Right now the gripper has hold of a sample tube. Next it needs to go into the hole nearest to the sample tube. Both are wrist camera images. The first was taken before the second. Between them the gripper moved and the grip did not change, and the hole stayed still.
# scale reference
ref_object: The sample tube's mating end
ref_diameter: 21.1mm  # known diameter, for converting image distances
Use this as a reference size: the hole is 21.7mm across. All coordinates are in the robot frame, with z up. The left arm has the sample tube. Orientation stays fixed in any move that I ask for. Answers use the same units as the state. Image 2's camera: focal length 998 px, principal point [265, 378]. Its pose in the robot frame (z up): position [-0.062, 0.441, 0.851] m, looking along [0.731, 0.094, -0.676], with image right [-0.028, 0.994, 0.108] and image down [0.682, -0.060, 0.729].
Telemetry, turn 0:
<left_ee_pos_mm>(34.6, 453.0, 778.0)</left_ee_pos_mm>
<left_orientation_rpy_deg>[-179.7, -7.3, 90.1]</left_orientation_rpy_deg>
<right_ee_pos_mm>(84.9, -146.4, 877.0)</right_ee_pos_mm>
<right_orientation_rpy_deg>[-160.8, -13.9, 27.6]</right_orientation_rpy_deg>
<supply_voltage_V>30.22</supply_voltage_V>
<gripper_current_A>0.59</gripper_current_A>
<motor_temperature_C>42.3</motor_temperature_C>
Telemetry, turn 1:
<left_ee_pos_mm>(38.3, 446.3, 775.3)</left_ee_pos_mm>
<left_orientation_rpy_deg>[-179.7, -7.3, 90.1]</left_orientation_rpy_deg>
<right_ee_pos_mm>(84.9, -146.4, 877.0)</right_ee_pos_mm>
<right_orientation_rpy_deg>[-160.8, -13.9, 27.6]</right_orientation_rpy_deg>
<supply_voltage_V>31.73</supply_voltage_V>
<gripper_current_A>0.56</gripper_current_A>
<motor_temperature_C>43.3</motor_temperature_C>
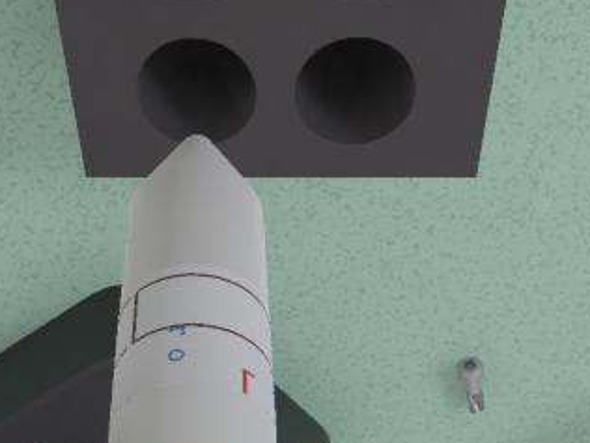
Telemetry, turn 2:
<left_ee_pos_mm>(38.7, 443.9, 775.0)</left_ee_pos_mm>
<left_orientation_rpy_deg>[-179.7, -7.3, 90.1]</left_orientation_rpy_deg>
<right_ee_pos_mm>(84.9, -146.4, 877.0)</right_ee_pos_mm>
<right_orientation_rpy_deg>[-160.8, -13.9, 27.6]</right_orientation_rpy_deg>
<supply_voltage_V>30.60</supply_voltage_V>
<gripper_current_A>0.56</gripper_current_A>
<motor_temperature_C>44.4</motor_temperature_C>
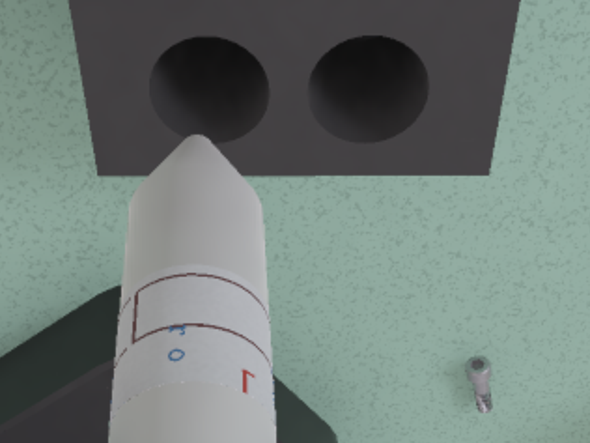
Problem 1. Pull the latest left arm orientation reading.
[-179.7, -7.3, 90.1]

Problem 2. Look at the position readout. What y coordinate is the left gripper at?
443.9 mm

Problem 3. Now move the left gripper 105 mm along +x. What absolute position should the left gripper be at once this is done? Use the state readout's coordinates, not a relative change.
(143.7, 443.9, 775.0)
